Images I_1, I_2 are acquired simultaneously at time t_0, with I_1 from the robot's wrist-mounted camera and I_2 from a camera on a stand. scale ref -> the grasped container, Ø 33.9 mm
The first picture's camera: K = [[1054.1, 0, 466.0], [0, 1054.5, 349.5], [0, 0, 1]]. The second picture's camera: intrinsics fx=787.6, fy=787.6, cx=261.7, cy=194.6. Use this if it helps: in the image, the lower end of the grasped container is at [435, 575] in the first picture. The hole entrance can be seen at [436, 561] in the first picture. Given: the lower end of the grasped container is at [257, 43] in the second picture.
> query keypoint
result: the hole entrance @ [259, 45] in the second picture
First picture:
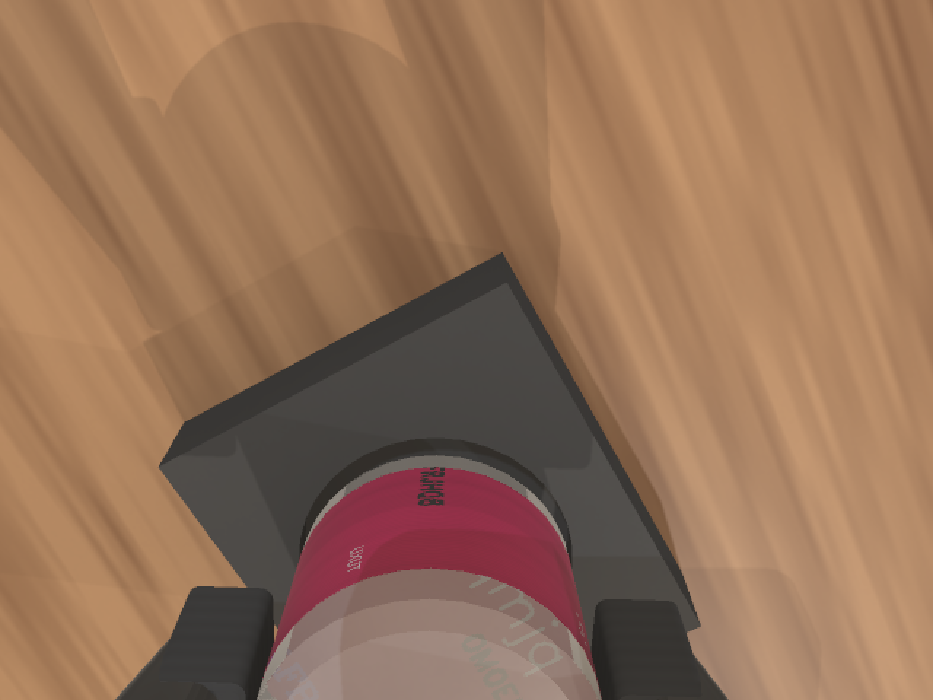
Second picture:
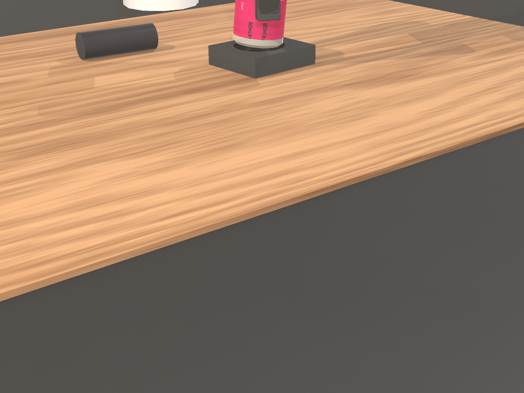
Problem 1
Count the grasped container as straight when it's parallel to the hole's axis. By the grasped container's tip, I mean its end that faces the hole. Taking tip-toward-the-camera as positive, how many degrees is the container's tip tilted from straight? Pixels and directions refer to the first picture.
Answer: -5 degrees

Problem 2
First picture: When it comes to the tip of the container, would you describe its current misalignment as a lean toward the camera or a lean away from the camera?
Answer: Away

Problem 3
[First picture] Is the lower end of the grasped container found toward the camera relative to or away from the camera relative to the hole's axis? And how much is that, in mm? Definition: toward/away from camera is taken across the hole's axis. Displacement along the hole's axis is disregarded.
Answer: Away, 1 mm
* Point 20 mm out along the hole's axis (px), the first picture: [432, 660]
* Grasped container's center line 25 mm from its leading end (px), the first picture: [431, 688]
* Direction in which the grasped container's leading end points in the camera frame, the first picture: [-0.01, -0.27, 0.96]
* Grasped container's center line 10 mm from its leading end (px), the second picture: [258, 28]
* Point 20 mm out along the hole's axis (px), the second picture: [258, 15]
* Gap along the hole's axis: 2 mm
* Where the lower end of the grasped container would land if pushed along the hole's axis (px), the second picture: [257, 45]
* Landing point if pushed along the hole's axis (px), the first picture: [435, 568]

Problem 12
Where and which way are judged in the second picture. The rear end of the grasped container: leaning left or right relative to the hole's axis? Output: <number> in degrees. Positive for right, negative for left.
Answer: 5

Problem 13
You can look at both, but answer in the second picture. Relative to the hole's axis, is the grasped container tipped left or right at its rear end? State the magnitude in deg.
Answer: Right, 5°

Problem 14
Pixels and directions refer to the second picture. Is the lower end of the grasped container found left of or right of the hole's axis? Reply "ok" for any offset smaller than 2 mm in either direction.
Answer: ok

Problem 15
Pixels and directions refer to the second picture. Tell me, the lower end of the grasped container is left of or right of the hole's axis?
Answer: Left
